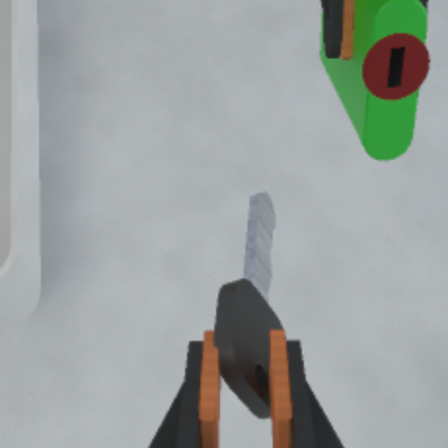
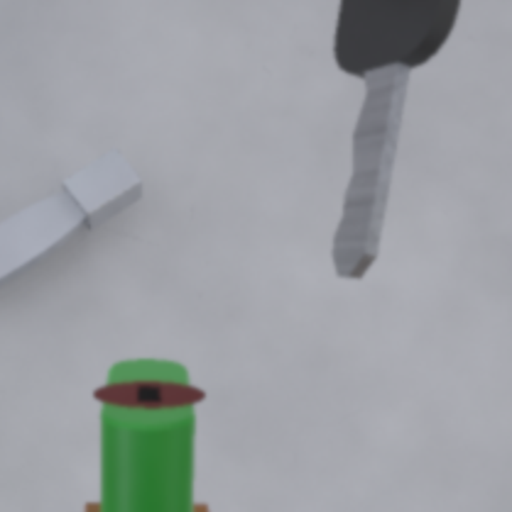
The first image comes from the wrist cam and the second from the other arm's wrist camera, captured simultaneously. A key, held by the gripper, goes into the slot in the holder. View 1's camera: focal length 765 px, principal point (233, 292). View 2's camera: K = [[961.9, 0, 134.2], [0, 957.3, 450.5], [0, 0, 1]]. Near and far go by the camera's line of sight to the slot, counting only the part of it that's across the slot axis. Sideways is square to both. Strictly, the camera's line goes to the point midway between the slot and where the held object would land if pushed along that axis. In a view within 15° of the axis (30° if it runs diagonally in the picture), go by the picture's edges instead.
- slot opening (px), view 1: (395, 67)
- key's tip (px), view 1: (264, 197)
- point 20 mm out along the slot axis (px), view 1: (424, 107)
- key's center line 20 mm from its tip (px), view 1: (259, 271)
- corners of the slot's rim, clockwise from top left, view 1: (391, 47), (405, 46), (400, 86), (386, 87)
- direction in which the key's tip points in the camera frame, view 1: [0.07, -0.75, 0.66]
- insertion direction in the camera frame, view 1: [-0.07, -0.58, 0.81]
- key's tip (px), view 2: (348, 277)
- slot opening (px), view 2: (149, 394)
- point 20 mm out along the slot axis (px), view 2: (151, 218)
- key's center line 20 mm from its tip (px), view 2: (375, 126)
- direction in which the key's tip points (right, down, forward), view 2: [-0.15, 0.98, 0.09]
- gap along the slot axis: 11 mm
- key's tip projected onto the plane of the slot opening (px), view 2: (342, 358)
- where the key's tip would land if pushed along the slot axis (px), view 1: (258, 171)
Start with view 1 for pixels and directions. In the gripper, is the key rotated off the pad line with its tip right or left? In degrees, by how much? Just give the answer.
right, 4.0°
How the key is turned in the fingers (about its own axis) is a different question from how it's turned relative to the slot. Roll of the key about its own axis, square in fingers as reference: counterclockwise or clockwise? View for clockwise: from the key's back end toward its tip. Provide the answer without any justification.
counterclockwise
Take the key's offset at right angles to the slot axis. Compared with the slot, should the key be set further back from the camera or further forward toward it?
Further forward
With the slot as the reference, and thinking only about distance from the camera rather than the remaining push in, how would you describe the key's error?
Further from the camera than the target
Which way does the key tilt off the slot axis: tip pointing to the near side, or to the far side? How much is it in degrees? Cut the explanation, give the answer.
near side, 8.4°
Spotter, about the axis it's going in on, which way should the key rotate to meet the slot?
Clockwise
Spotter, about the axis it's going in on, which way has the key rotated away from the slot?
Counterclockwise
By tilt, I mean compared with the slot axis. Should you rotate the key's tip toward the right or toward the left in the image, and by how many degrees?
Toward the left, 12.8°
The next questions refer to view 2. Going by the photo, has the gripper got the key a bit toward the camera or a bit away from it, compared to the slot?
A bit away from the camera, 24 mm.
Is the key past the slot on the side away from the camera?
Yes
